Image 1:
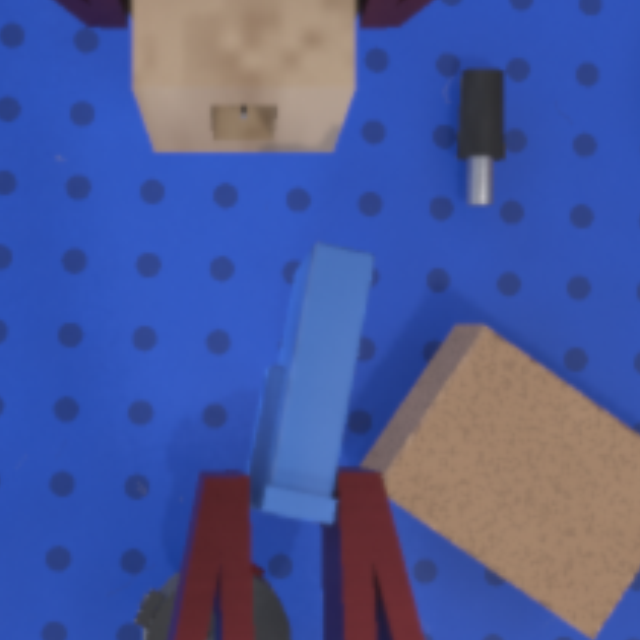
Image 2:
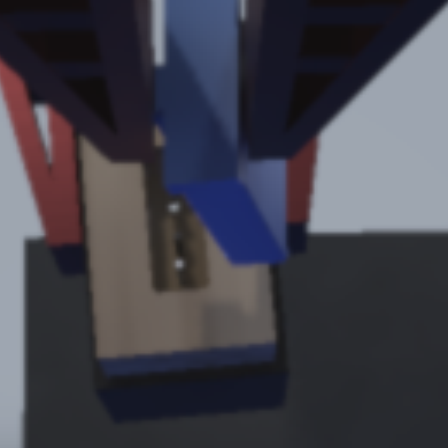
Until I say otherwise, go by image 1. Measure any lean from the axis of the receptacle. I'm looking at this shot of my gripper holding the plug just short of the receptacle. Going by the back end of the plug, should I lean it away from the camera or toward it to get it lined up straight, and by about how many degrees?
Away from the camera, 5°
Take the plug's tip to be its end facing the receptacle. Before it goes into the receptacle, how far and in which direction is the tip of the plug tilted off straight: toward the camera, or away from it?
5° away from the camera
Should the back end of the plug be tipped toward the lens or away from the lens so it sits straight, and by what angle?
Away from the lens, 5°
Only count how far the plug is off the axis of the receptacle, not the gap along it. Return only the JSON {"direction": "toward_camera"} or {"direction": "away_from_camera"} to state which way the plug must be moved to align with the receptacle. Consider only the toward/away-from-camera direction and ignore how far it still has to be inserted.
{"direction": "toward_camera"}
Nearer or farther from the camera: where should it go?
nearer
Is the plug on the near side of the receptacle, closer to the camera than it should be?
No
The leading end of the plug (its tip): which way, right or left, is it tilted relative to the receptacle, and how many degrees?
Right, 11°
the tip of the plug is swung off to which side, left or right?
right
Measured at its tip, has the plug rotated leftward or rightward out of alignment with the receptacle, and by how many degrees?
Rightward, 11°
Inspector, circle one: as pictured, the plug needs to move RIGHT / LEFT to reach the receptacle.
Left
